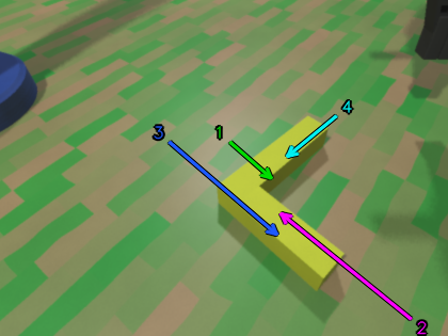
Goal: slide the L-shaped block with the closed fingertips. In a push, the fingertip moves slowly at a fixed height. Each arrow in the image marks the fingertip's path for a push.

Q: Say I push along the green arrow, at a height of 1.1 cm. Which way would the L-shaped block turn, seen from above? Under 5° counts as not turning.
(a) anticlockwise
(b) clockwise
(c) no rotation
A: c
